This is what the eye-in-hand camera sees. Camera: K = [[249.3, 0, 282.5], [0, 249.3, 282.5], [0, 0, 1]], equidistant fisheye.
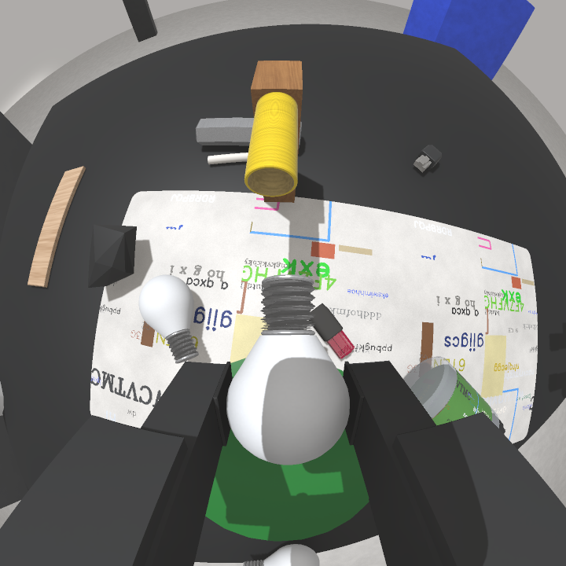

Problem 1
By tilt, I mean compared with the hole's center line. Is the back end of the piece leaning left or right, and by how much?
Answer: Right, 2°
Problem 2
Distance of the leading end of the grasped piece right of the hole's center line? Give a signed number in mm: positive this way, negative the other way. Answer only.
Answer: 7.4
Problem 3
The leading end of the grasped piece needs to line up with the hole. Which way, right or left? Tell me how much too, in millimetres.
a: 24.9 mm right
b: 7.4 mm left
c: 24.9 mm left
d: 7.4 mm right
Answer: b
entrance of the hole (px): (270, 182)
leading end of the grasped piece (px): (287, 280)
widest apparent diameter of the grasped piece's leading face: 49 px
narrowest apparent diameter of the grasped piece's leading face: 12 px
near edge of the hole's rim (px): (270, 168)
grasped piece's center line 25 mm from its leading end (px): (288, 361)
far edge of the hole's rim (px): (270, 195)
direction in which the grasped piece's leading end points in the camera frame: [0.00, -0.97, 0.23]
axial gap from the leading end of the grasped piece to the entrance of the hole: 38.2 mm
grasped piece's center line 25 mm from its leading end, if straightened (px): (285, 361)
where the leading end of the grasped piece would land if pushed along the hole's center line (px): (290, 181)
